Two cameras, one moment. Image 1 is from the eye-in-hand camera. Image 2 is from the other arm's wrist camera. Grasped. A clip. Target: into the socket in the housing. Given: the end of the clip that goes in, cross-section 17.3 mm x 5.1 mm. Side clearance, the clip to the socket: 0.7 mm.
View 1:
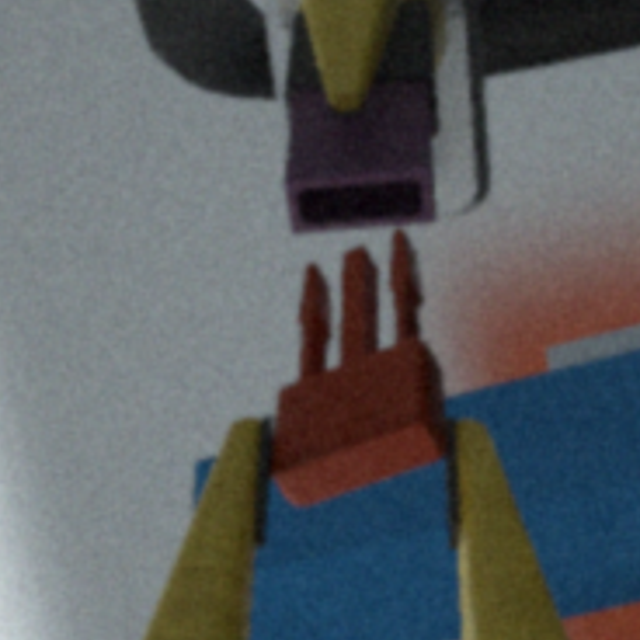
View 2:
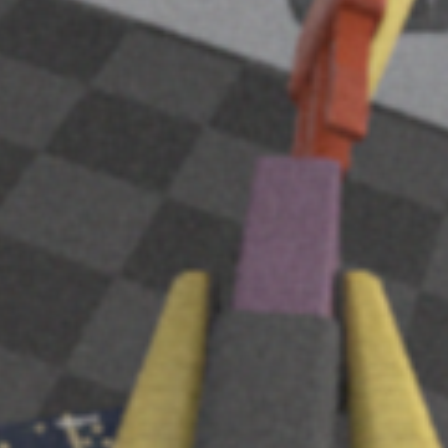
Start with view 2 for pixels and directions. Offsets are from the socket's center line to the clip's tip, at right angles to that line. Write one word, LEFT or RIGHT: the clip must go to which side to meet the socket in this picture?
LEFT
